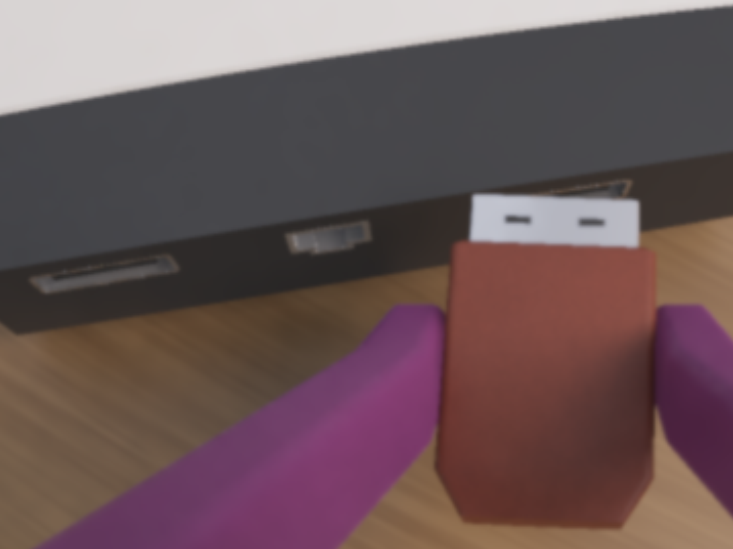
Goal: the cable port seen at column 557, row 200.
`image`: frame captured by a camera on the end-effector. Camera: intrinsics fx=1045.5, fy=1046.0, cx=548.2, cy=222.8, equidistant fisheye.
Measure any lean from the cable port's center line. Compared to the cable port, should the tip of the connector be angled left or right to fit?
Left.

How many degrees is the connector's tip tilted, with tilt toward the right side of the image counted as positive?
14°

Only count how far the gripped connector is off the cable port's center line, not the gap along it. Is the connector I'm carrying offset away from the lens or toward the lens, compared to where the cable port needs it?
It's offset toward the lens.

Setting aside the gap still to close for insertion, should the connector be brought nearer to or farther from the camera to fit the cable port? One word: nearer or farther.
farther

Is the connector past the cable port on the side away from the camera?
No

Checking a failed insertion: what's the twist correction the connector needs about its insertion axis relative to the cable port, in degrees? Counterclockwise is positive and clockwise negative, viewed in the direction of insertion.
-6°

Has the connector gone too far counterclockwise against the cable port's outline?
Yes

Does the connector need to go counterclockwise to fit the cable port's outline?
No

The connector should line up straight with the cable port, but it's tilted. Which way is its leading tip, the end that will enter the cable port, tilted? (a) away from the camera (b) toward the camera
a

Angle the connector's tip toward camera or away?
toward

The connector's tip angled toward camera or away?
away
